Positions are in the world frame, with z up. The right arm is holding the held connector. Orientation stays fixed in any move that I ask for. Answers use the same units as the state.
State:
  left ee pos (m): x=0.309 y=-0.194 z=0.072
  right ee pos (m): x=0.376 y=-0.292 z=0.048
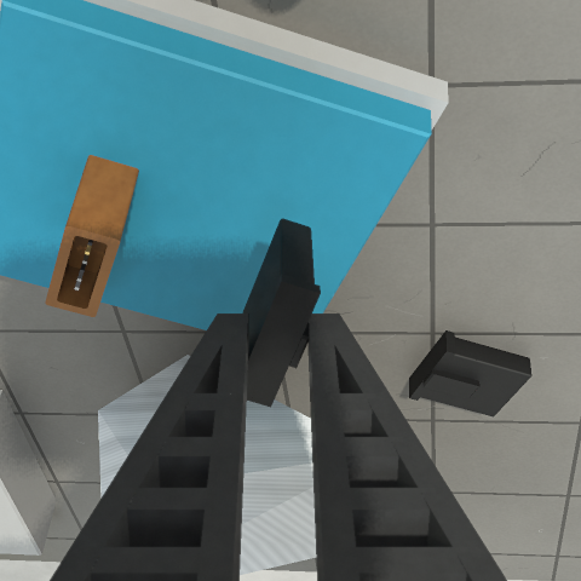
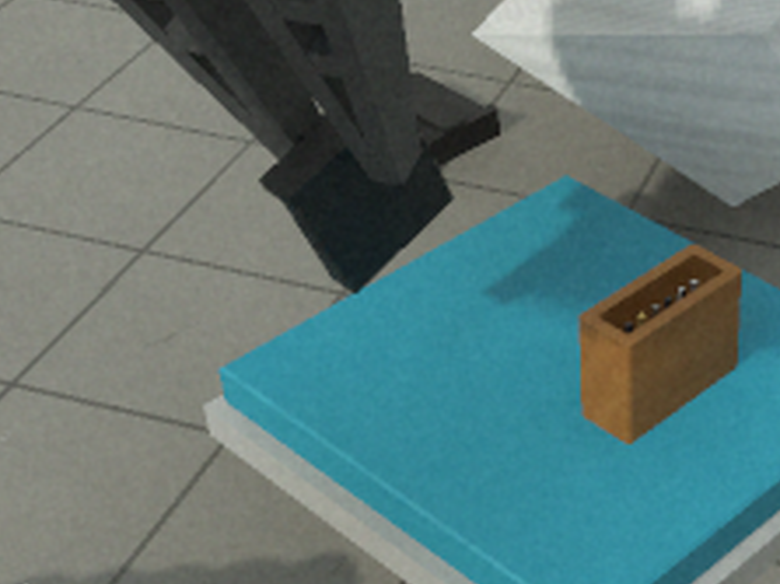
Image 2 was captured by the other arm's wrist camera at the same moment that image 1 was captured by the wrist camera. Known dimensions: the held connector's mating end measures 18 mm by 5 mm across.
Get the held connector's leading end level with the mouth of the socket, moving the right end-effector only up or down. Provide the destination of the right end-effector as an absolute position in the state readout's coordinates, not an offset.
x=0.376 y=-0.292 z=0.043
